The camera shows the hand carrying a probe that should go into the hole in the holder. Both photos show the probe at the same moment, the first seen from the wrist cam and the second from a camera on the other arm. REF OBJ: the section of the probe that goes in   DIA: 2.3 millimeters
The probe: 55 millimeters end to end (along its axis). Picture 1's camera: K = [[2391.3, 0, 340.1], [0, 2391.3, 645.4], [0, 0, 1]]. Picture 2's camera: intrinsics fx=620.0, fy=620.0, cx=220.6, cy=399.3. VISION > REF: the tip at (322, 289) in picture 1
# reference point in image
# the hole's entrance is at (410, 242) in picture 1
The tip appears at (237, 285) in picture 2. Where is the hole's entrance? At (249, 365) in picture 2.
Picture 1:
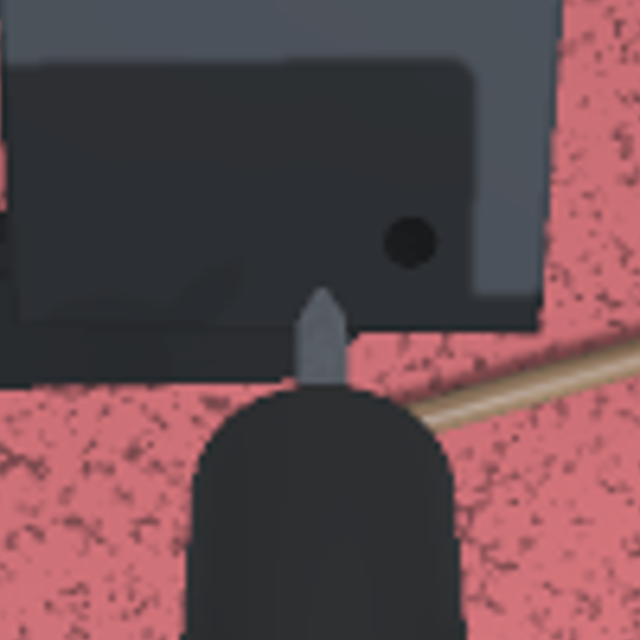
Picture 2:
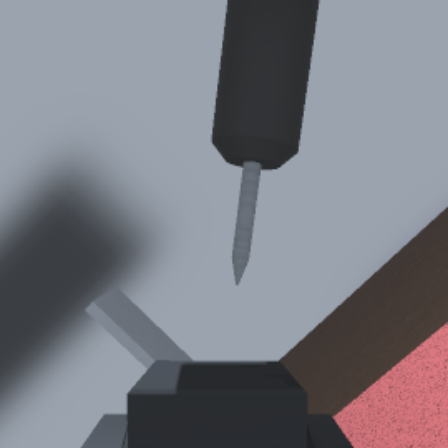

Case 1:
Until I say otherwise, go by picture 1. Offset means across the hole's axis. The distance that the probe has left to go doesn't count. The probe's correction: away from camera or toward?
Away from the camera.
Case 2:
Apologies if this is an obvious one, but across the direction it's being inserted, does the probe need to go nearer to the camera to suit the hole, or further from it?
further
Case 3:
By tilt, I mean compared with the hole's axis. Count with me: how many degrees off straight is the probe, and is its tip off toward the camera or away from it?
7.0 degrees, toward the camera.
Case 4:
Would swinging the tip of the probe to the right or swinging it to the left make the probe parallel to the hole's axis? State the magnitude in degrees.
Left, 0.8°
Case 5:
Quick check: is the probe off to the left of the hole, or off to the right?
It's off to the left.
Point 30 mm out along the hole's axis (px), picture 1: (439, 515)
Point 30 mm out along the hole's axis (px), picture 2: (251, 140)
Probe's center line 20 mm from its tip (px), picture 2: (257, 123)
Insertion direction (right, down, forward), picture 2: [0.00, 0.98, 0.18]
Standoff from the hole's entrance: 11.2 mm
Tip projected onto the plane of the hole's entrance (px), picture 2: (236, 370)
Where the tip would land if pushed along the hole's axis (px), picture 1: (320, 204)
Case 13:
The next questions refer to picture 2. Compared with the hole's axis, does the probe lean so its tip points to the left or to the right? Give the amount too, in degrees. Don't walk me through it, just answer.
Left, 7.1°
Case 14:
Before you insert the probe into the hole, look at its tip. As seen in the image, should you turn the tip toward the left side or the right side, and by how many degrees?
The right side, 7.1 degrees
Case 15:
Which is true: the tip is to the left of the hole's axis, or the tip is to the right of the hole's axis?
Left
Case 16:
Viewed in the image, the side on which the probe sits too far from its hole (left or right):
Left
